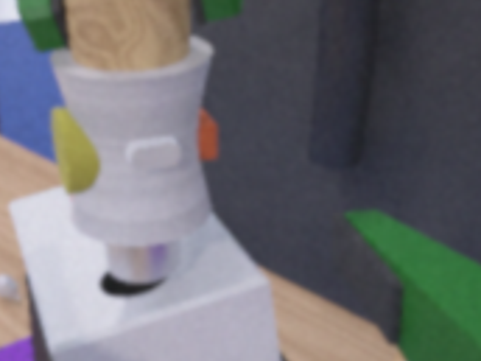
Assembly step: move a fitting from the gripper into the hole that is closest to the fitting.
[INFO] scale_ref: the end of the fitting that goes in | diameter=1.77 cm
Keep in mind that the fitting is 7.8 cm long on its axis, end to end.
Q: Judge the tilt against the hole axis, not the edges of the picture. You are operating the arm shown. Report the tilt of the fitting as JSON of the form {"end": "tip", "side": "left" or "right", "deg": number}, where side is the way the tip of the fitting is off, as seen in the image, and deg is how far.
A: {"end": "tip", "side": "left", "deg": 9}
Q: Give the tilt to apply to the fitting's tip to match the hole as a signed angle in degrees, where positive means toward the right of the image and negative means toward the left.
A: +9°
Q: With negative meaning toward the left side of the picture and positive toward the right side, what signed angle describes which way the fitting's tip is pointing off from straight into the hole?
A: -9°
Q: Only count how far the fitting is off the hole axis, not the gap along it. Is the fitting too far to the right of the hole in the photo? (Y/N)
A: Y
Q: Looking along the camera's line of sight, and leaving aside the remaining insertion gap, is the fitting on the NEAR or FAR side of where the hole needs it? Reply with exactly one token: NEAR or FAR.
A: NEAR
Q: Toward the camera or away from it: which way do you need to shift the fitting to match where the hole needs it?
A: Away
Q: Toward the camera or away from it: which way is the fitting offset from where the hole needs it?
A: Toward
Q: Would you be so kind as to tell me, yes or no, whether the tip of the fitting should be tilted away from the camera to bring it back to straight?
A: No
